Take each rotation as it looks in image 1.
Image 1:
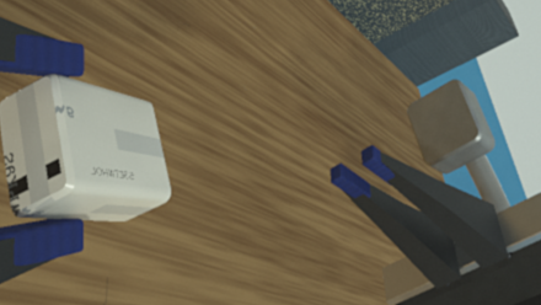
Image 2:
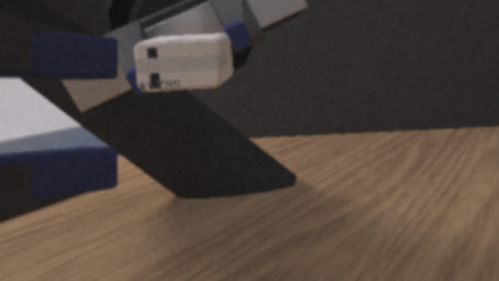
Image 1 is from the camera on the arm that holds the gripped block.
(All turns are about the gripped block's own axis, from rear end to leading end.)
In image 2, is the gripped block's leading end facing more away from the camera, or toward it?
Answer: Toward
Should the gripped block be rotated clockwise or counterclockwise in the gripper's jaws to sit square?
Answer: Clockwise
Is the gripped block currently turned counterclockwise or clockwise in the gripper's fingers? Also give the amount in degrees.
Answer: Counterclockwise, 23 degrees
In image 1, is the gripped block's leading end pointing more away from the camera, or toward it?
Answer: Away
